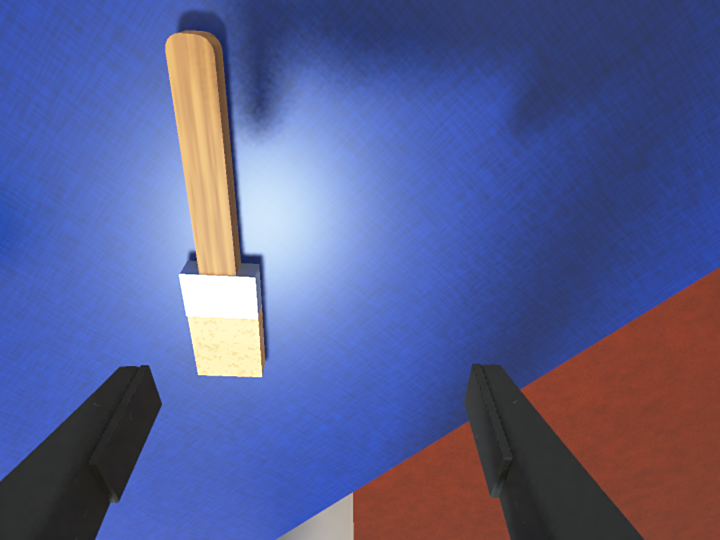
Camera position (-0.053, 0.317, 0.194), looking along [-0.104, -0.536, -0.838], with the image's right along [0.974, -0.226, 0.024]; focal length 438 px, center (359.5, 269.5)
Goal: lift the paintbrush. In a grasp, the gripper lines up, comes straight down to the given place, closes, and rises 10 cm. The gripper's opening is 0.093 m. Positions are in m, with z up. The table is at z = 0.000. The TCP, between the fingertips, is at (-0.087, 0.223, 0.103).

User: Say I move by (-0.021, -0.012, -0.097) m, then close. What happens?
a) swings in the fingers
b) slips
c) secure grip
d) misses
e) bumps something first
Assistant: e

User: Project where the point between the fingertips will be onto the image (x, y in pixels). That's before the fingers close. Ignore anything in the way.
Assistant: (292, 260)

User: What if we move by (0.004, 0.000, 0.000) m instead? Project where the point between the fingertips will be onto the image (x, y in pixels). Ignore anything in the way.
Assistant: (327, 381)

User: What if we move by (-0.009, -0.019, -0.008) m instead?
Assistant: (305, 407)

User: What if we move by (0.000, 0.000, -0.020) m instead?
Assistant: (317, 338)

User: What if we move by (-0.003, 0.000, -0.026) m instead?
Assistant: (309, 328)

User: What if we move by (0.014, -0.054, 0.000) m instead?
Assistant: (392, 478)

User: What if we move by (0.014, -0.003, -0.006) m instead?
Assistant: (361, 367)

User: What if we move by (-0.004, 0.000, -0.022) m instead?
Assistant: (306, 337)
